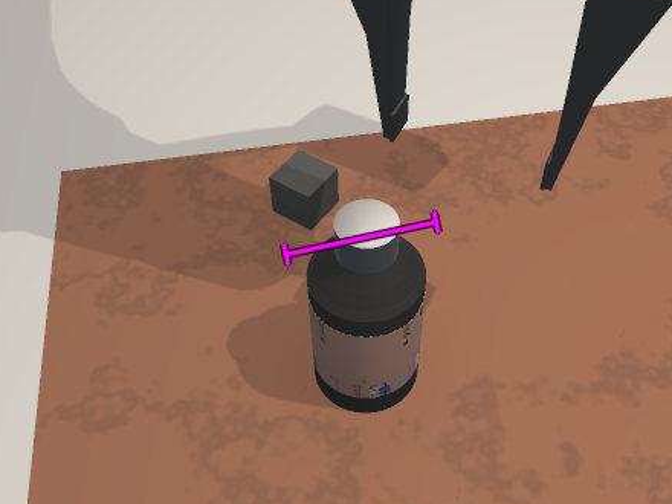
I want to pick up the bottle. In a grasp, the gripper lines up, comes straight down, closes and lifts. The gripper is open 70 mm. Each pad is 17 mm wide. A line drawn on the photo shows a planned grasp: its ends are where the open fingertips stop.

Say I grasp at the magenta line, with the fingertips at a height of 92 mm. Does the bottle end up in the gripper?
Yes.
